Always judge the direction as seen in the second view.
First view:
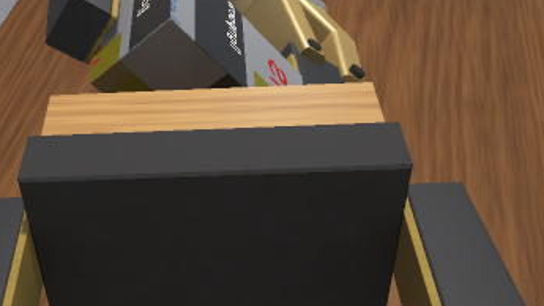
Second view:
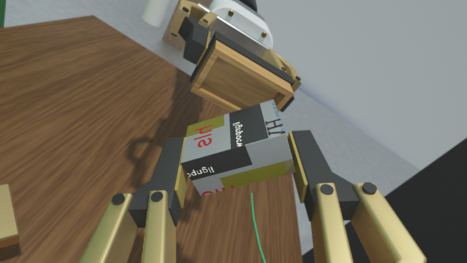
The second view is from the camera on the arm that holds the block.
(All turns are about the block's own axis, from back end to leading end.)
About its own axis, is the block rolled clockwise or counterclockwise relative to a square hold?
counterclockwise

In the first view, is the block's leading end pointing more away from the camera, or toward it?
toward

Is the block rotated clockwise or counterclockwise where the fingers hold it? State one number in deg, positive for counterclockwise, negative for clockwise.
15.4
